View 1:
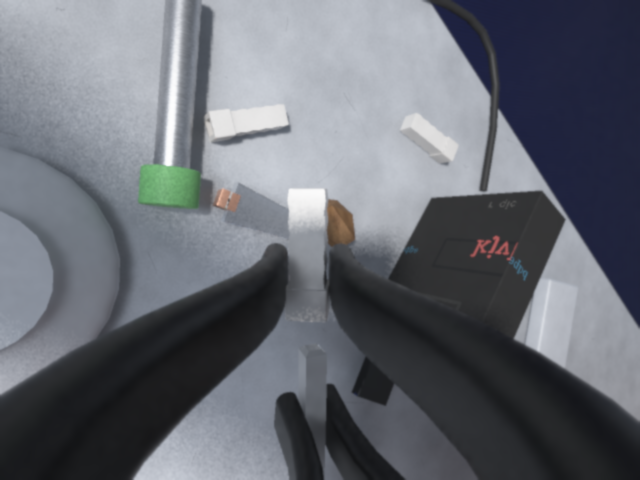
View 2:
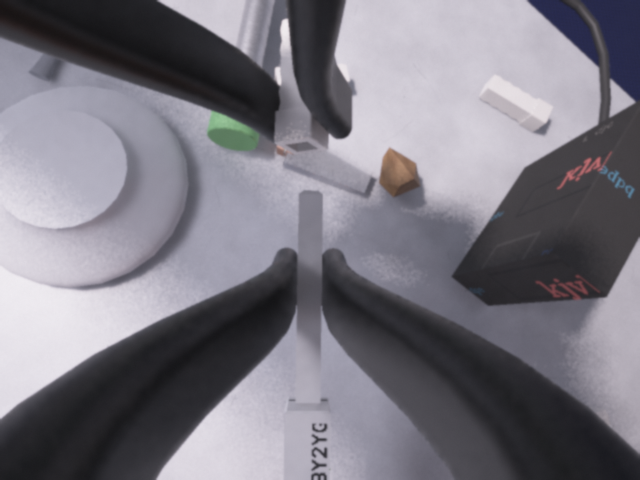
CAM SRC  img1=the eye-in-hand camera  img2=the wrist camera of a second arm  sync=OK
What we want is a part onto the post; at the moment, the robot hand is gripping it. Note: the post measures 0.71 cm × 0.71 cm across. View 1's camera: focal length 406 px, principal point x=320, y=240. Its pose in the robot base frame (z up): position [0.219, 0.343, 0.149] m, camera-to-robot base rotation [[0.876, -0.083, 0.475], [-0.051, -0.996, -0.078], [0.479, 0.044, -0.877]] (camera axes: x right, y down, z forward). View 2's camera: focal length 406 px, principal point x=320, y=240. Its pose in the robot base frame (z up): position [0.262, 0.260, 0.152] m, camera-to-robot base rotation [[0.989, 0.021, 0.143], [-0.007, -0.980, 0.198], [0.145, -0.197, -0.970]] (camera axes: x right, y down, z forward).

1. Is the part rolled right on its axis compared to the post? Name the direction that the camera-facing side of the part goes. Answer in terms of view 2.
No
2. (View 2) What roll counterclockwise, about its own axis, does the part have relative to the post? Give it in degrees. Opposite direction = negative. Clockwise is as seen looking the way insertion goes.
-28
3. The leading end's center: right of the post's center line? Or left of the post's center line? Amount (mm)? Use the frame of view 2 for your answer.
2.9 mm left
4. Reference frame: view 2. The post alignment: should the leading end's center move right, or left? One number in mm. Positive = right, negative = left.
2.9
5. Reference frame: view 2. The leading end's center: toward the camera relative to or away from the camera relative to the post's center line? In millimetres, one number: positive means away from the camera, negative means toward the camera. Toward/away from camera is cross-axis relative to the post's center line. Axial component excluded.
-3.1
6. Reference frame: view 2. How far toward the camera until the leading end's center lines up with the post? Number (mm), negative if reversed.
-3.1
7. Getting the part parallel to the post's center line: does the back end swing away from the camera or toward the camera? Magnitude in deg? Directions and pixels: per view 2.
2° toward
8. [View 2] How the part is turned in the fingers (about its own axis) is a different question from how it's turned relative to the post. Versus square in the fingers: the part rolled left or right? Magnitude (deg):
7° left
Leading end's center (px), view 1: x=308, y=314
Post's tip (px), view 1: x=312, y=347
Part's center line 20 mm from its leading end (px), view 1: x=308, y=250
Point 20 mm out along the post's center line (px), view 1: x=313, y=287
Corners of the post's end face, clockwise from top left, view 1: x=304, y=345, x=316, y=343, x=321, y=349, x=308, y=351
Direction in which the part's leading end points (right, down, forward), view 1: [-0.01, 0.99, 0.17]
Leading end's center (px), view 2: x=302, y=146
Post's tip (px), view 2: x=310, y=191
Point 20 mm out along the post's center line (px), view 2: x=311, y=126
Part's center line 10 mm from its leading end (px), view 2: x=302, y=114
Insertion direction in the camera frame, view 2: [-0.01, 1.00, -0.06]
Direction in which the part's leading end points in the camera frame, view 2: [-0.02, 1.00, -0.09]
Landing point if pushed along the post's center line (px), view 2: x=301, y=189
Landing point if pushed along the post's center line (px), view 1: x=307, y=353
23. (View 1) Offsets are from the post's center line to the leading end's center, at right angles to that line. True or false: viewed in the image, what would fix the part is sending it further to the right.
True
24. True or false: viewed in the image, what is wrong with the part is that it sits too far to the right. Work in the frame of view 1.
False
